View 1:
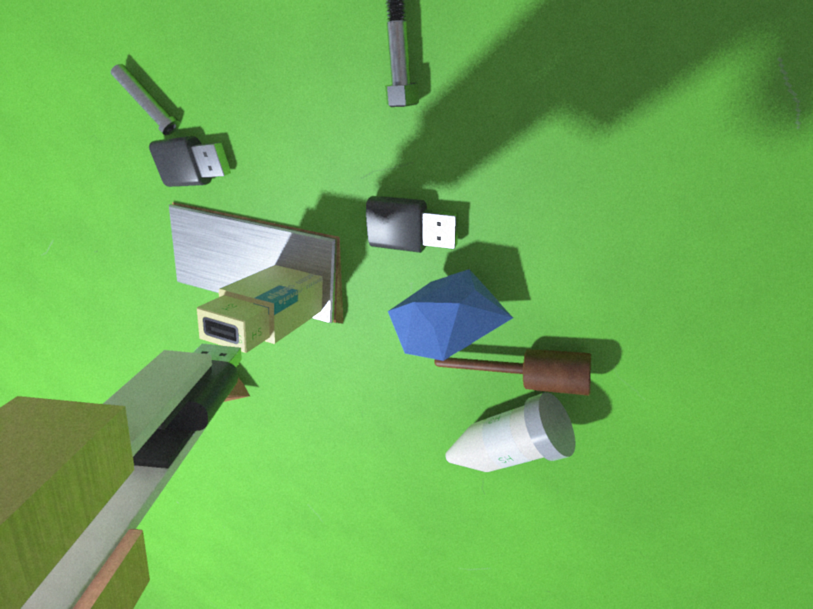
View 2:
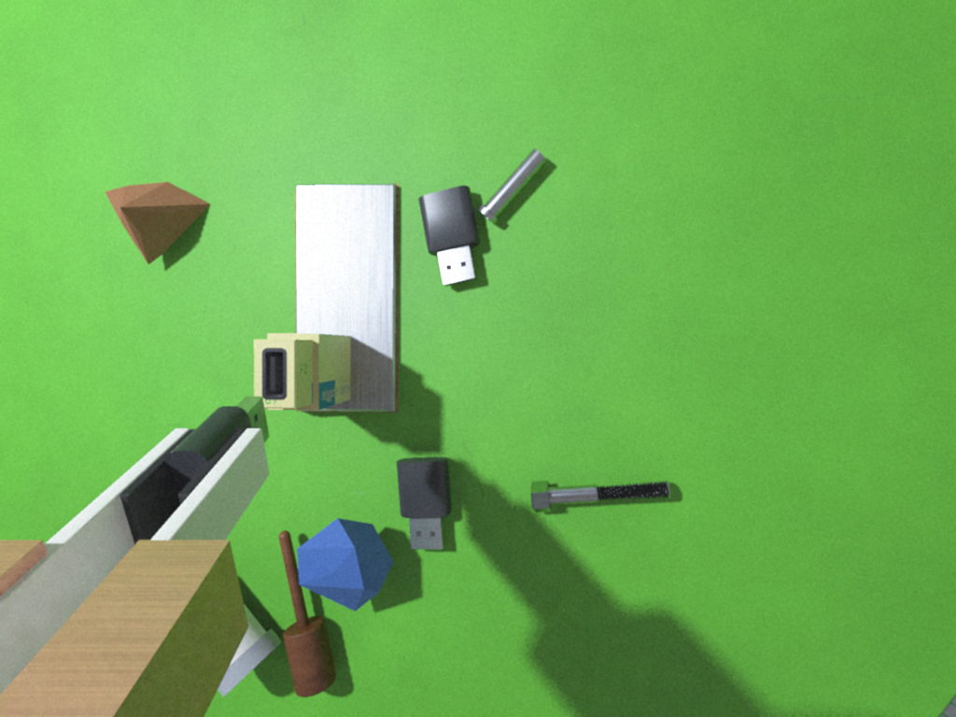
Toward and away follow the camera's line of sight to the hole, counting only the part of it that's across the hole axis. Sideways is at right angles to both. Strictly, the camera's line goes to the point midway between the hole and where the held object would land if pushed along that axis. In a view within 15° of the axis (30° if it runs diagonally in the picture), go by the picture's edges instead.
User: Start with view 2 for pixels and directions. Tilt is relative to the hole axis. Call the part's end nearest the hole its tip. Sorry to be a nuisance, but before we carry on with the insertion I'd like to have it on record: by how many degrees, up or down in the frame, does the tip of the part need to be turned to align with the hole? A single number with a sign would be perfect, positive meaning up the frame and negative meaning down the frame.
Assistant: -20°
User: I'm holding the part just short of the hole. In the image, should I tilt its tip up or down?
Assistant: Down
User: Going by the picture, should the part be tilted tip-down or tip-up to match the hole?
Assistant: tip-down
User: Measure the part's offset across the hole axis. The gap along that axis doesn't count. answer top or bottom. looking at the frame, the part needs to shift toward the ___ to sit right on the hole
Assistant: top
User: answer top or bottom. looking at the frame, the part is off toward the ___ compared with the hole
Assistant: bottom
